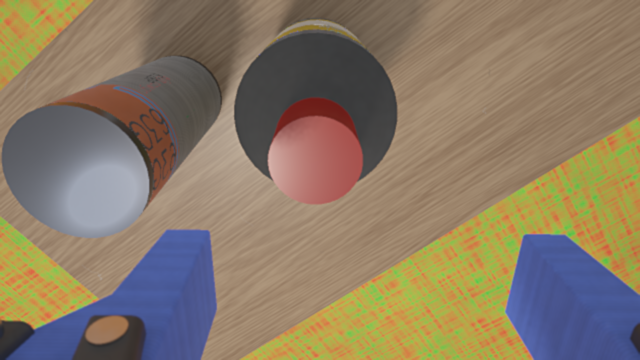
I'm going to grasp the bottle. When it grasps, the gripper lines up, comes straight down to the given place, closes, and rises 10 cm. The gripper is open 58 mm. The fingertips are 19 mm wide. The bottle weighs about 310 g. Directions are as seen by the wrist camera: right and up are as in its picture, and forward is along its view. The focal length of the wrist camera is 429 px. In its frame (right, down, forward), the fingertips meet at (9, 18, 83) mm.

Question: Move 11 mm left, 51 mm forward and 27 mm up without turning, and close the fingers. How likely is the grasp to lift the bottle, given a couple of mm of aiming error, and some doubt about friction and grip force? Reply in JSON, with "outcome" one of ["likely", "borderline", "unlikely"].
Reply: {"outcome": "likely"}

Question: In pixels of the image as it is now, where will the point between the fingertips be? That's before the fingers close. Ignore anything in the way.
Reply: (312, 150)

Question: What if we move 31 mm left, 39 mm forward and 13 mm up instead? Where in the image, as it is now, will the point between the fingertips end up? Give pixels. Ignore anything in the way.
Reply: (242, 198)

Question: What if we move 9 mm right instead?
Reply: (410, 275)

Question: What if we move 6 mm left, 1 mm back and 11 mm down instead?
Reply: (332, 333)

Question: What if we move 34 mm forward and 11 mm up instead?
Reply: (351, 205)
